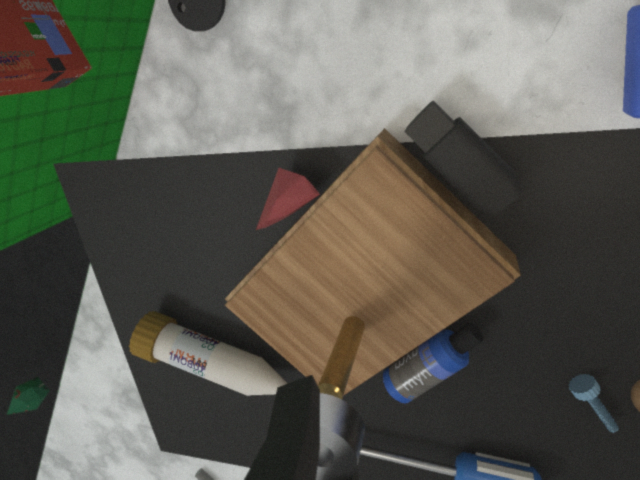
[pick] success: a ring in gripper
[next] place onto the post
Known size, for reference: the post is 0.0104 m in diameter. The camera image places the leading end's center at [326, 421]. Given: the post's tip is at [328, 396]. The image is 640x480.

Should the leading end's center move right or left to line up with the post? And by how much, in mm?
left, 2 mm

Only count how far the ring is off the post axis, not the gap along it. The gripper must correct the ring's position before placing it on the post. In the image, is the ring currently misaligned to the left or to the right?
To the right

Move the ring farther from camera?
Yes

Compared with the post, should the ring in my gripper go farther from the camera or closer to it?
It should go farther from the camera.

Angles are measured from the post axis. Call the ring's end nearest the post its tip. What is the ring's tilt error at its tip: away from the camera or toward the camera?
The tip is off by 2° toward the camera.

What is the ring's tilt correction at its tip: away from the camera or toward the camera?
The tip needs 2° away from the camera.
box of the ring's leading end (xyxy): [289, 392, 364, 448]
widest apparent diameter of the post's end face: 22 px
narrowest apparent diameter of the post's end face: 16 px
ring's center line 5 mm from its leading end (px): [322, 433]
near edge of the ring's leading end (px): [335, 396]
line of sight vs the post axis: 47°
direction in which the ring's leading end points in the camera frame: [0.27, -0.45, 0.85]
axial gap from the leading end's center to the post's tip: 12 mm
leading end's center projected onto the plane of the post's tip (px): [335, 395]
